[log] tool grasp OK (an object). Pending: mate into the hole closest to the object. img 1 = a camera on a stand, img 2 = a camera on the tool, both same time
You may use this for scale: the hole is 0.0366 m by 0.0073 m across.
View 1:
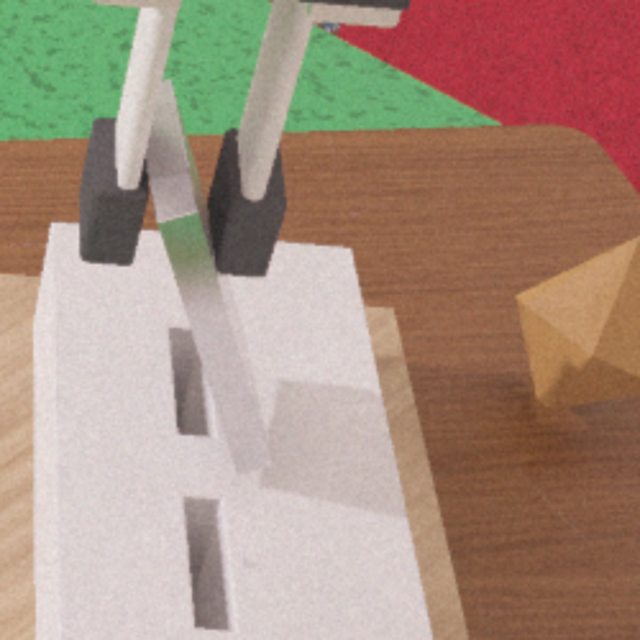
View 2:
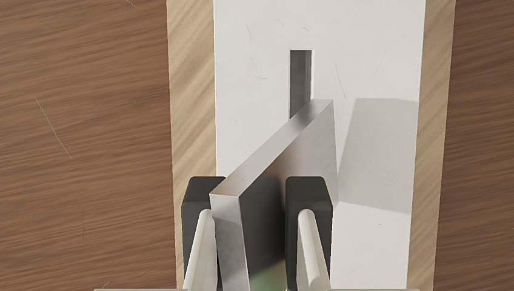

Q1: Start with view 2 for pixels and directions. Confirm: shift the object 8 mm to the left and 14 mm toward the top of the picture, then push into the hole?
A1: Not yet. Swing the object's back end 23° to the right and 9° toward the top of the picture, pivoting on its tip. Twist it 4° clockwise, as seen from its back end. Then make that move, and slide it straight in.
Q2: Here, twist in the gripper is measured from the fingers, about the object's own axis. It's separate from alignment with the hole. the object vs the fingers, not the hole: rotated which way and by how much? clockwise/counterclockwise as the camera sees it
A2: counterclockwise, 6°
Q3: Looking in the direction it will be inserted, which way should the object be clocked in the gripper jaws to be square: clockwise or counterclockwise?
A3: Clockwise
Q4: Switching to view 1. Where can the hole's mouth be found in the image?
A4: x=191, y=378
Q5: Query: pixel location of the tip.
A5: x=241, y=404
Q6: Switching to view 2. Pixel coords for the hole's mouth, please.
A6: x=300, y=105
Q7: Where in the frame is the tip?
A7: x=325, y=152
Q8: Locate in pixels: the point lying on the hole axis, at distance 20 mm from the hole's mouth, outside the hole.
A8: x=305, y=116
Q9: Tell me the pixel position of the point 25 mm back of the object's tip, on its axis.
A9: x=300, y=183
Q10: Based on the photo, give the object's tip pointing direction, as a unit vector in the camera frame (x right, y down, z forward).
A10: [0.40, -0.36, 0.84]
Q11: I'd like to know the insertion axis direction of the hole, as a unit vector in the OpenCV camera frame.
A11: [0.00, -0.23, 0.97]
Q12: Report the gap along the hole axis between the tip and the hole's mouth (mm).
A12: 6
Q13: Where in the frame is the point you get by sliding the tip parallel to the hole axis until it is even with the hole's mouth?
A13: x=323, y=148
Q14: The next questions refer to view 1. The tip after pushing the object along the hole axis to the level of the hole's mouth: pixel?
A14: x=235, y=425
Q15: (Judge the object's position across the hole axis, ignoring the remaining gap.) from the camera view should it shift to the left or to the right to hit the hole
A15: to the left
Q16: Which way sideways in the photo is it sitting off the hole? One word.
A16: right
